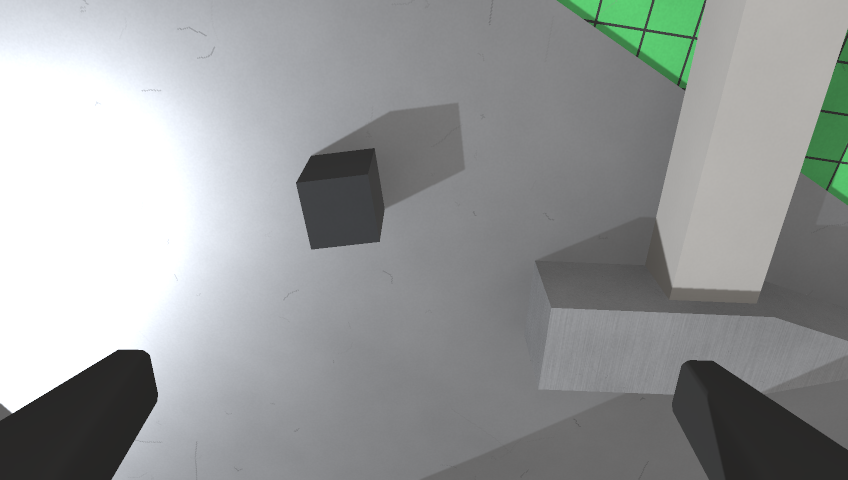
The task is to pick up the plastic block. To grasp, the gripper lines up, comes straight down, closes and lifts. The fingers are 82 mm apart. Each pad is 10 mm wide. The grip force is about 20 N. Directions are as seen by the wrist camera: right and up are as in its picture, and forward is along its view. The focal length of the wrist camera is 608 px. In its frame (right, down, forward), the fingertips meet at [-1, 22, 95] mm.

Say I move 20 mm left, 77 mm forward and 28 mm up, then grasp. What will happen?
The fingers miss it, and close on air.

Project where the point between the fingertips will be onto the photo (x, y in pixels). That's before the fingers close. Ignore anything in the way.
[349, 220]

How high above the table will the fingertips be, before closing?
32 mm
